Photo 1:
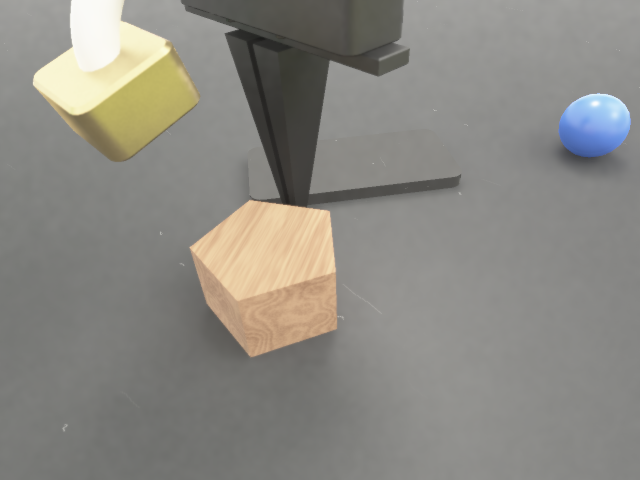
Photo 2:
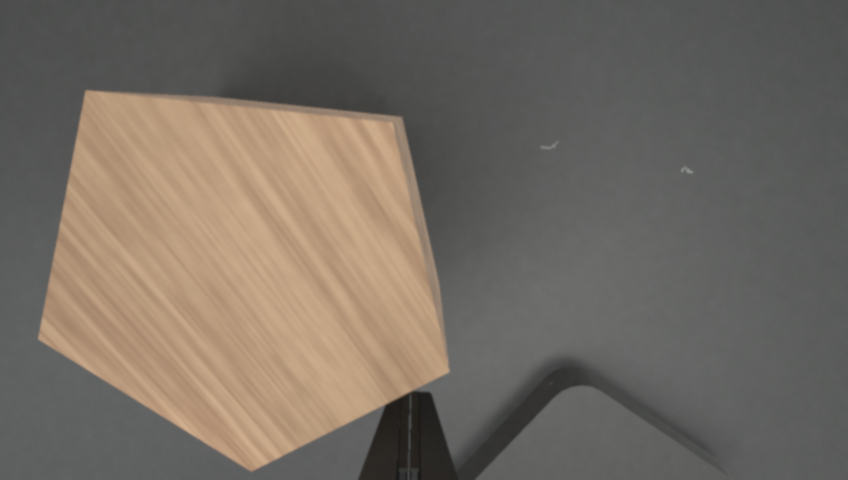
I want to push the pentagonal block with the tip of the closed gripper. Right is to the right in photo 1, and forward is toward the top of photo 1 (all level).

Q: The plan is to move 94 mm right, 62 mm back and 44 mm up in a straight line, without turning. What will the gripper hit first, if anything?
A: Nothing
